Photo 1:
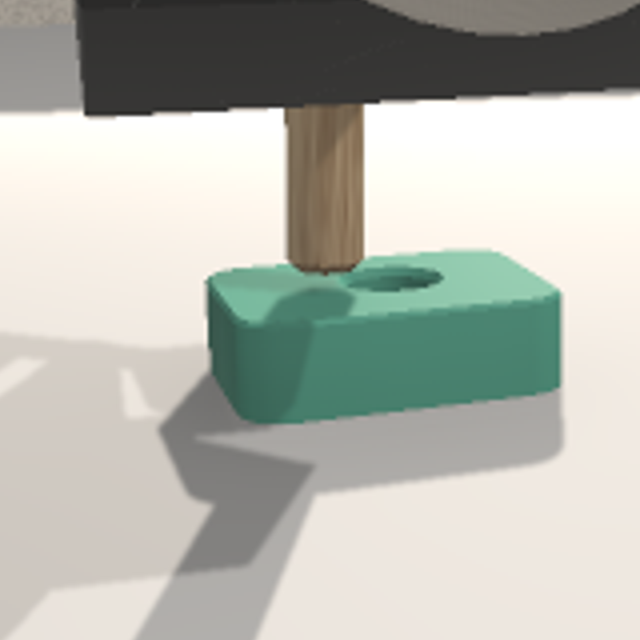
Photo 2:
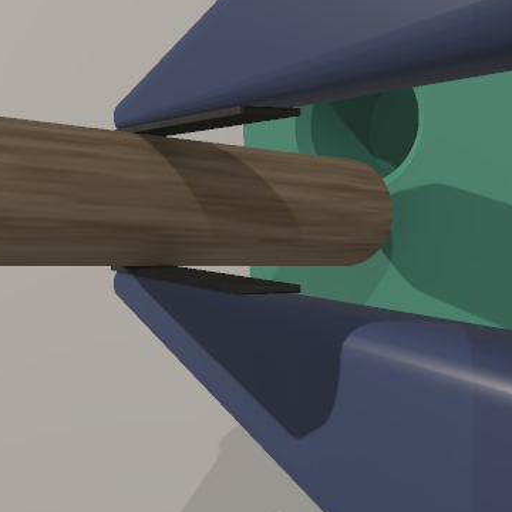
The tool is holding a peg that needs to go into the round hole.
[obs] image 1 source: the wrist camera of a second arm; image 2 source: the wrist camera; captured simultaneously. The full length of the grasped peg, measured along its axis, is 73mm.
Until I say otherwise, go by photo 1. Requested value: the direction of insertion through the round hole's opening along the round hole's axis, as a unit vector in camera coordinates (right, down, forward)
[0.00, 0.97, 0.26]
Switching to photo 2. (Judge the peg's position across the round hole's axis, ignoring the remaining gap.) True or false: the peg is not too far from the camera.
True
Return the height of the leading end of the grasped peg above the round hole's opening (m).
0.0033
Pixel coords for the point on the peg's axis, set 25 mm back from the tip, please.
(232, 205)
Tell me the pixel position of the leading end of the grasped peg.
(353, 213)
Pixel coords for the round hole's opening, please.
(355, 120)
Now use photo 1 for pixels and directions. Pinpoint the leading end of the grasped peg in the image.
(325, 268)
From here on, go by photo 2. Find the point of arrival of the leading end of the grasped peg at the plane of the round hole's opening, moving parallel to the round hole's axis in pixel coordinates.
(367, 213)
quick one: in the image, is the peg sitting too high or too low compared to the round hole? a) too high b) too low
b
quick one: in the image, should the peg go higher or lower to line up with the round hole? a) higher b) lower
a
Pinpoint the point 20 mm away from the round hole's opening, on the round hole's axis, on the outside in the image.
(264, 110)
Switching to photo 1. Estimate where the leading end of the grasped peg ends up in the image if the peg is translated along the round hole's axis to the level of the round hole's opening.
(326, 285)
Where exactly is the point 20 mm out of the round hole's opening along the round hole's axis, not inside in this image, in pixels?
(387, 177)
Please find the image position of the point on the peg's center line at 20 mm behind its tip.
(324, 165)
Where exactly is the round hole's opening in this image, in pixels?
(390, 278)
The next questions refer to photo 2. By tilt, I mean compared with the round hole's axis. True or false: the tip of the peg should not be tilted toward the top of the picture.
False
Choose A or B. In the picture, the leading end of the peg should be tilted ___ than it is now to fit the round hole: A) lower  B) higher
B
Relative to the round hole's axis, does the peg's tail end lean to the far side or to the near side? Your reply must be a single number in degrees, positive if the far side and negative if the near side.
0
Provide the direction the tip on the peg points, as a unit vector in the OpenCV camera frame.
[0.78, 0.04, 0.63]
